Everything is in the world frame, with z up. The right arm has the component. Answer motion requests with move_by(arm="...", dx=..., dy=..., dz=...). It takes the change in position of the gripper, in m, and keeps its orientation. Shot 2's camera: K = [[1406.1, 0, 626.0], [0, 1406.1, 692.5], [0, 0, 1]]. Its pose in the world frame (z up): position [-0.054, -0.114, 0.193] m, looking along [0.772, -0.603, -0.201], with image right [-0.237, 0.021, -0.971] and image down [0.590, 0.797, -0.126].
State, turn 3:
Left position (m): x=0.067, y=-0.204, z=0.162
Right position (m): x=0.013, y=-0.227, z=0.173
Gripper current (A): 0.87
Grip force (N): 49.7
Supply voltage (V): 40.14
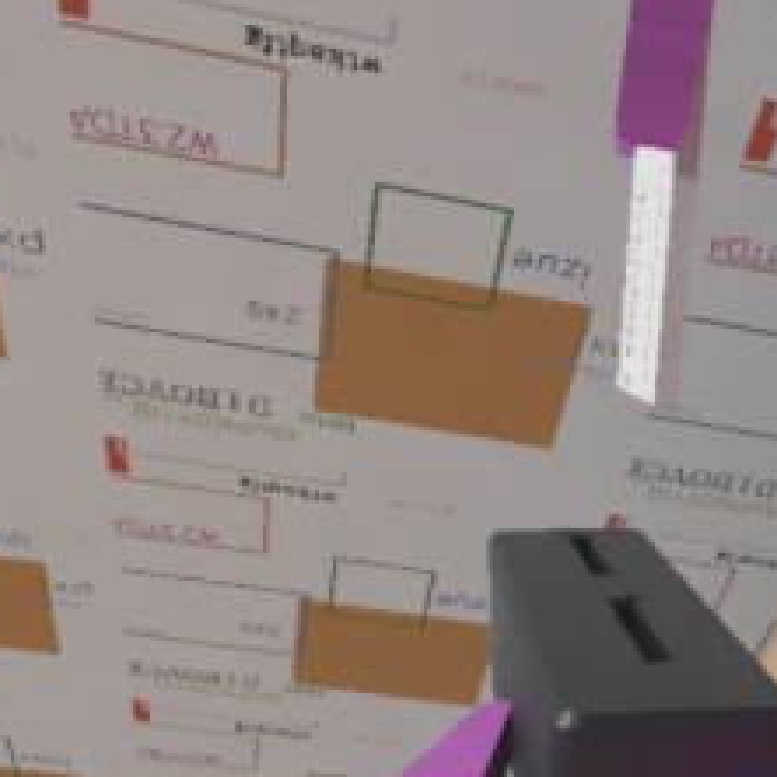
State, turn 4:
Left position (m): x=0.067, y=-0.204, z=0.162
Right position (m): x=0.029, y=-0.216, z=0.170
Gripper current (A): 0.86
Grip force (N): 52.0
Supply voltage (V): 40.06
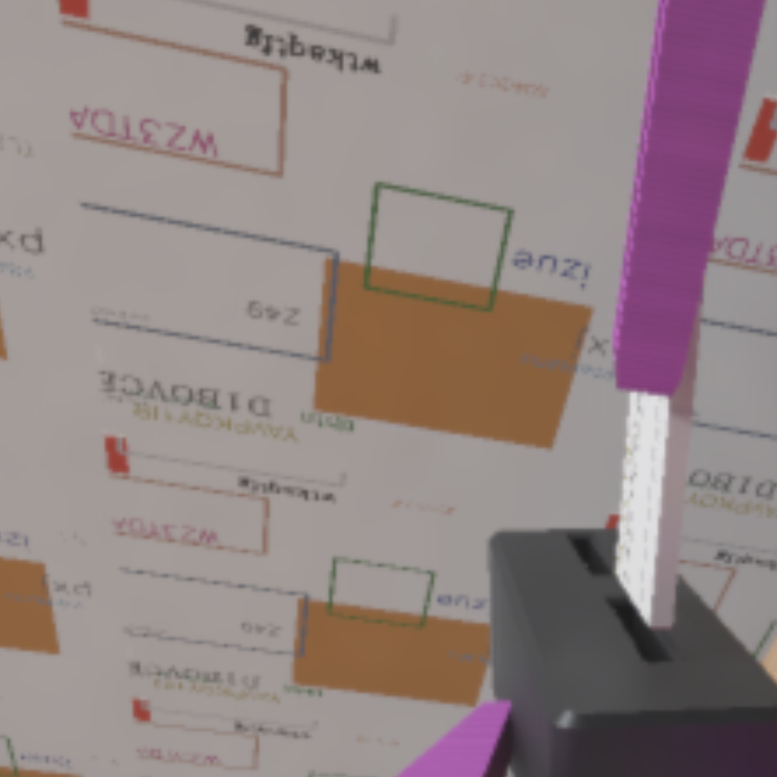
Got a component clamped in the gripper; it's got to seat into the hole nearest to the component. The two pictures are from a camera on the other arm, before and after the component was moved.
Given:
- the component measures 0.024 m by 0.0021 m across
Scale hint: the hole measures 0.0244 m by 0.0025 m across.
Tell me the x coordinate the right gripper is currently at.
0.029 m
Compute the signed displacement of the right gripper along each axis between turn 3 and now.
x=0.016, y=0.011, z=-0.003
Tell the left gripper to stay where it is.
move_by(arm="left", dx=0.000, dy=0.000, dz=0.000)
